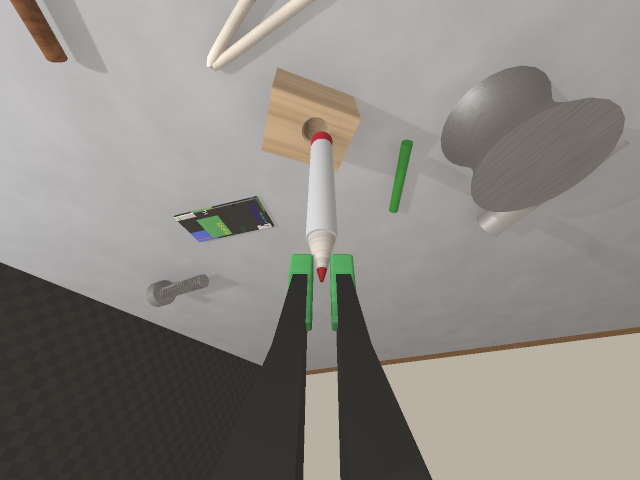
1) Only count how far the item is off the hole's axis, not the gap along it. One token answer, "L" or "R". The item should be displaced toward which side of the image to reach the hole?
L
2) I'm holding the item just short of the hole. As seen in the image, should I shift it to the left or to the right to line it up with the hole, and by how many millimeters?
To the left, 3.8 mm
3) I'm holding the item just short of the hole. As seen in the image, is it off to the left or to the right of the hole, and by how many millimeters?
To the right, 3.8 mm
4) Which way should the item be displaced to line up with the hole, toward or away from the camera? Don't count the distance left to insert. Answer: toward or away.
toward
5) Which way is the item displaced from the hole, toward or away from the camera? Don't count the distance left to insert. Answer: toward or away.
away
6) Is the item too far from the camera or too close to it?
Too far from the camera, by 6.0 mm.
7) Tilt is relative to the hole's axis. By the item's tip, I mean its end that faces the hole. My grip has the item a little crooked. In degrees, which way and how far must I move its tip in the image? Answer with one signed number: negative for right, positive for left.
2°
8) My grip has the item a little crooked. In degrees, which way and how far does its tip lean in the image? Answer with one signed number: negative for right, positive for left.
-2°
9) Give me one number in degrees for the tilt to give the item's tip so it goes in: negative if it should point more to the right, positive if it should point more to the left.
+2°
